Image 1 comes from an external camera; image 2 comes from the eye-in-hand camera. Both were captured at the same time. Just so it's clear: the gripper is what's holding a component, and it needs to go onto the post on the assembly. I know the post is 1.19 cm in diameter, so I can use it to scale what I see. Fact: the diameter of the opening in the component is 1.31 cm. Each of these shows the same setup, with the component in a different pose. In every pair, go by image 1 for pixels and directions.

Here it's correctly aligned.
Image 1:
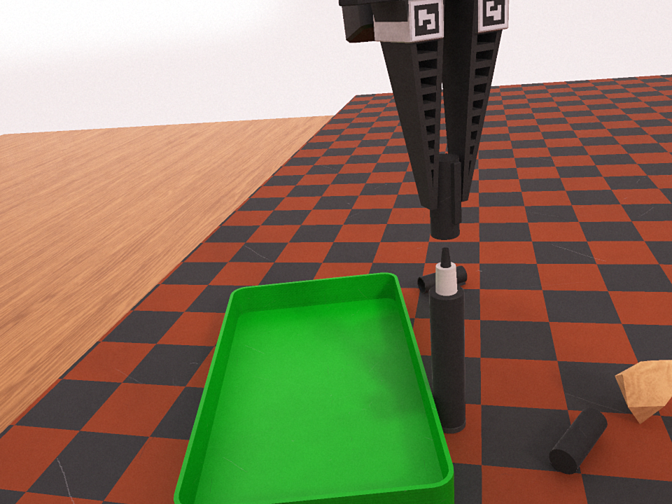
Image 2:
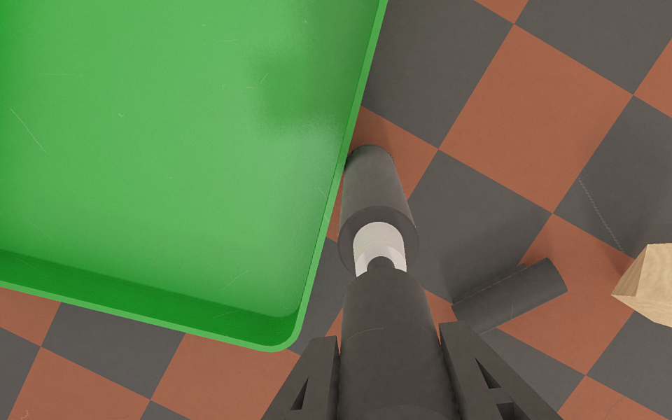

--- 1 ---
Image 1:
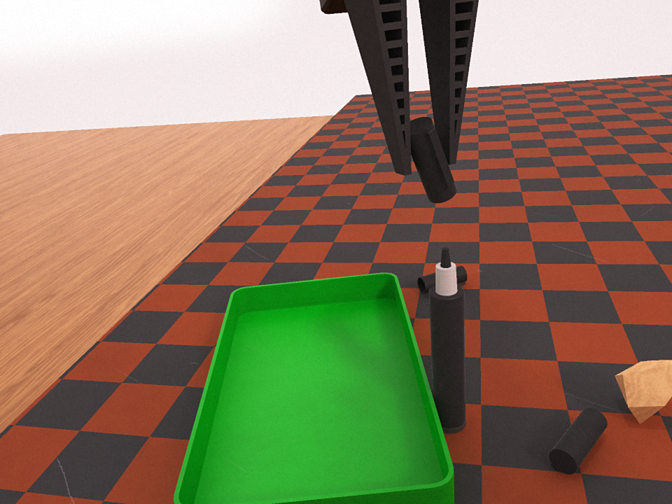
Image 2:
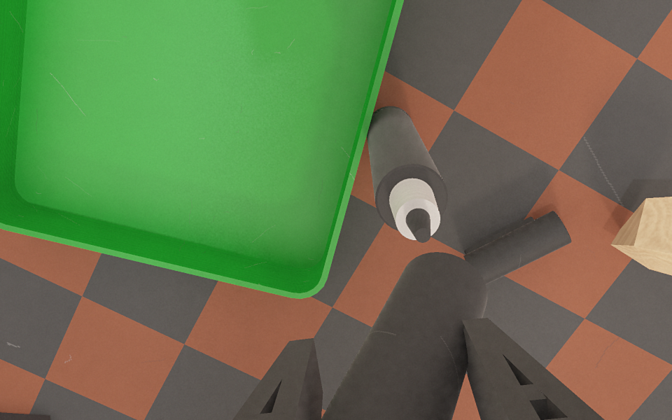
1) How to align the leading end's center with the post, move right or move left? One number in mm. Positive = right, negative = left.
1

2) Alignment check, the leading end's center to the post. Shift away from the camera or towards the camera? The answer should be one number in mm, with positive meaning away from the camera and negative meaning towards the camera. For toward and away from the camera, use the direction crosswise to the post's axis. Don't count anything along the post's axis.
-2

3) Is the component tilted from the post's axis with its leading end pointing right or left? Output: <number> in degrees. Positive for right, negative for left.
15.5
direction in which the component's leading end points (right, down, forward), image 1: [0.40, 0.72, 0.57]

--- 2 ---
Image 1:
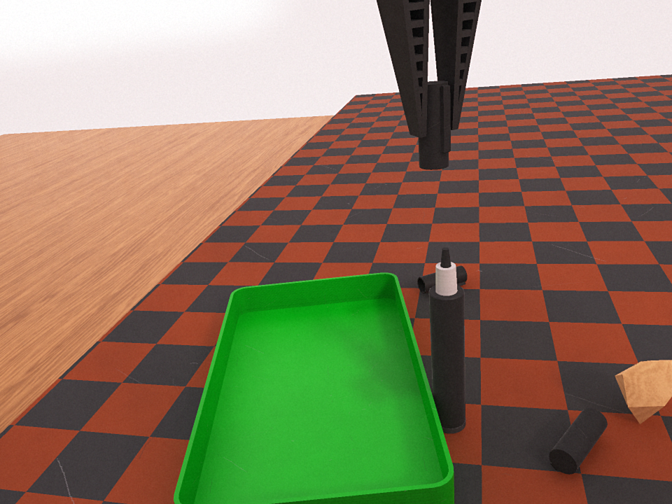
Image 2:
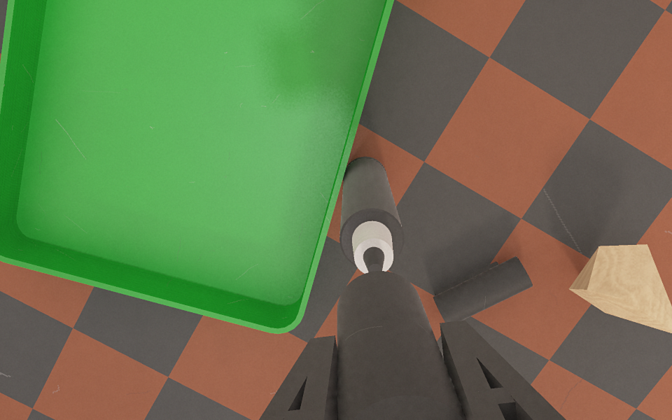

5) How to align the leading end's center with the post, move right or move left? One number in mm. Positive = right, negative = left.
5

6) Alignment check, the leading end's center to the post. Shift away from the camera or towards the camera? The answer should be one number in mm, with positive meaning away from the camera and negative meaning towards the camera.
-7

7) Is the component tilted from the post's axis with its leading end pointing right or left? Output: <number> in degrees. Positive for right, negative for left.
-0.5
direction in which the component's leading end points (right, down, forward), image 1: [0.08, 0.93, 0.37]

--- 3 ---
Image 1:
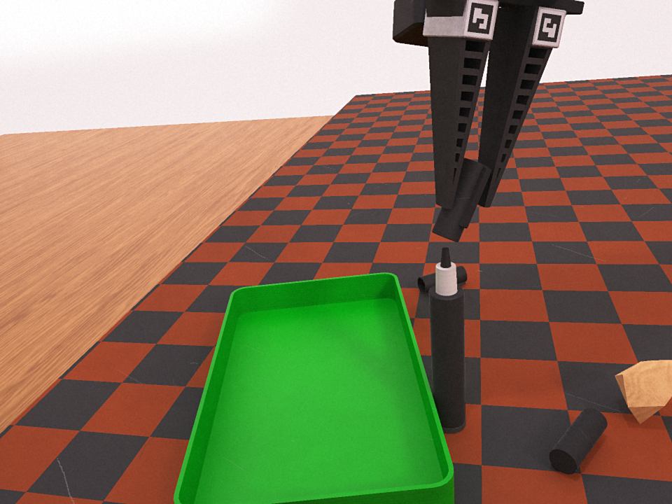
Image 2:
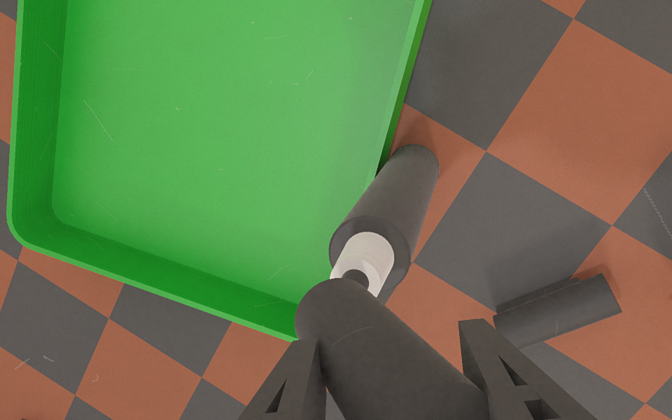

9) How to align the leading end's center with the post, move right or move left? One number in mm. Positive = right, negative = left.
0

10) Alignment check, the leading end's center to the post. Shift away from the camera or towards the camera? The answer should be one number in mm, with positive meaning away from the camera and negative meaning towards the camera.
0

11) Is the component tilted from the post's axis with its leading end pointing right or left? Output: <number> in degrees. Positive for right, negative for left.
-23.6
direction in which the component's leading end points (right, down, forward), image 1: [-0.36, 0.92, 0.14]

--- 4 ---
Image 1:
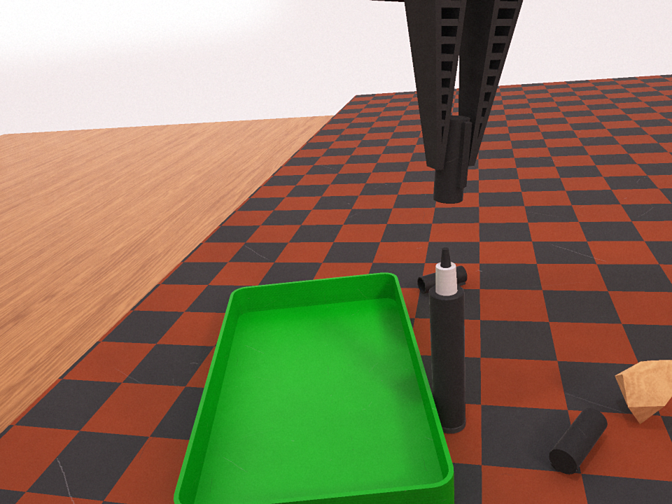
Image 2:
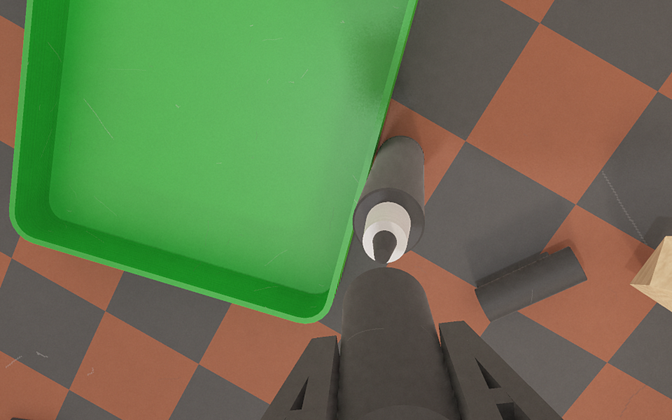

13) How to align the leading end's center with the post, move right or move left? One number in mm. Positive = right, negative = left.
-2

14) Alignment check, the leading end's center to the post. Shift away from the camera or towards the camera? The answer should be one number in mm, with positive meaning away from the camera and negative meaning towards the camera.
-2

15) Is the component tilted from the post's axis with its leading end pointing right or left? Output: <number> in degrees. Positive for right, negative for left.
-5.3
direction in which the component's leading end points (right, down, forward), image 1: [0.00, 0.93, 0.37]

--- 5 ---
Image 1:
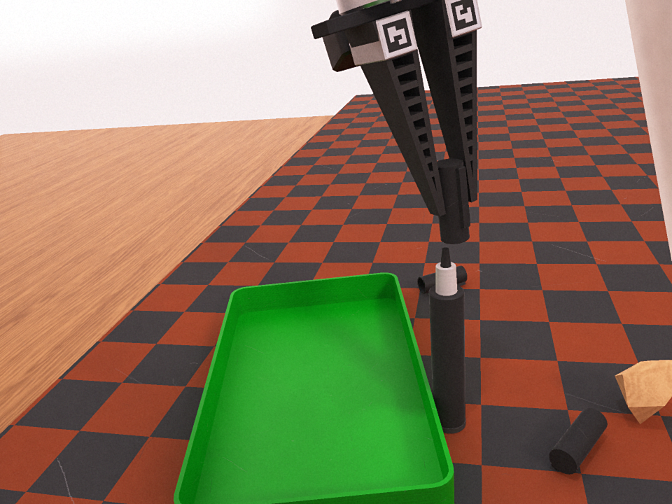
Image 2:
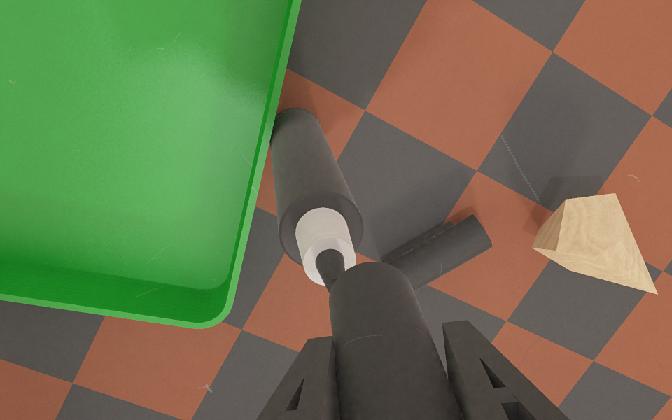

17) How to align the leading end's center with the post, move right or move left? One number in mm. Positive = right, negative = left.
-5

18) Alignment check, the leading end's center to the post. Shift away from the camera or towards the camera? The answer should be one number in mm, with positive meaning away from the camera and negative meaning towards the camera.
-2

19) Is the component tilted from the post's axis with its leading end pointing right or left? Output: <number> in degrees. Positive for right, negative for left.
4.2
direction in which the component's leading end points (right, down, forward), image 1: [0.17, 0.90, 0.40]
